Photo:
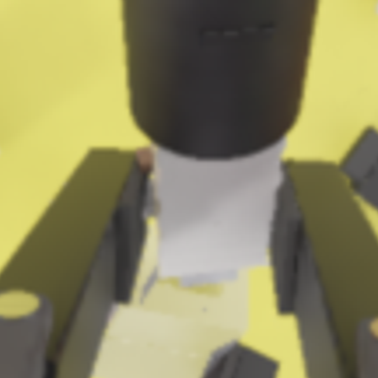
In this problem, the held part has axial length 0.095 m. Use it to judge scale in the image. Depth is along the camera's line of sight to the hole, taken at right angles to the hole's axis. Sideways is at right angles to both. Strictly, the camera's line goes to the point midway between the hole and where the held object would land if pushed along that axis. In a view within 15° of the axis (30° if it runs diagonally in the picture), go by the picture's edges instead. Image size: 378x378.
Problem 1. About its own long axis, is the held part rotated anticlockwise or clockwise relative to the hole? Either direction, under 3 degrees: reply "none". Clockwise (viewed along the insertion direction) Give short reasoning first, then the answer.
Across its tip, its midline runs from (180, 278) to (234, 272)
Matched to the hole, that would run from (180, 274) to (234, 277)
So it's rolled about 11° anticlockwise
Answer: Anticlockwise

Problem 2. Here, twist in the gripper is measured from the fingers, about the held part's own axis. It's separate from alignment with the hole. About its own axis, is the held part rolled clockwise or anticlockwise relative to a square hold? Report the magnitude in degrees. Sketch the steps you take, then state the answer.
Across its tip, its midline runs from (180, 278) to (234, 272)
Square in the fingers, that would run from (180, 273) to (234, 277)
So it's rolled about 11° anticlockwise
Answer: 11 degrees anticlockwise

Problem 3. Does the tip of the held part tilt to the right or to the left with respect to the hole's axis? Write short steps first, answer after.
Tip at (207, 275)
50 mm back along its center line: (215, 103)
If it were straight, that would be at (318, 125)
The difference has a component of 95.6 px to the left
At about 6.78 px/mm, that's 95.6 / 6.78 = 14.1 mm
Its rear end leans asin(14.1 / 50) = 16° that way, so its tip points to the right
Answer: Right

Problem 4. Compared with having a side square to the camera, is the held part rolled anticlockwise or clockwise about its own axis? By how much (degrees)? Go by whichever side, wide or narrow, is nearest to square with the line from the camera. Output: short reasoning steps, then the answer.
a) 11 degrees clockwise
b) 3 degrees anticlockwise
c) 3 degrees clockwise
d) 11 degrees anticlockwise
Across its tip, its midline runs from (180, 278) to (234, 272)
Square to the camera, that would run from (180, 274) to (234, 277)
So it's rolled about 11° anticlockwise
Answer: d

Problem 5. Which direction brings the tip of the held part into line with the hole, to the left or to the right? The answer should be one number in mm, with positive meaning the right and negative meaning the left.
-2.9

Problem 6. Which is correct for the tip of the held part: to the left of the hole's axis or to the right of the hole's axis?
Right
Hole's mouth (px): (189, 275)
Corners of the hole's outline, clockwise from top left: (160, 256), (219, 270), (218, 294), (157, 281)
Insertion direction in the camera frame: [-0.31, 0.66, 0.69]
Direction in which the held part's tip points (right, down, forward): [0.00, 0.72, 0.69]
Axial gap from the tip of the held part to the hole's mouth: 2.5 mm
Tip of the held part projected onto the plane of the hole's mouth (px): (203, 281)
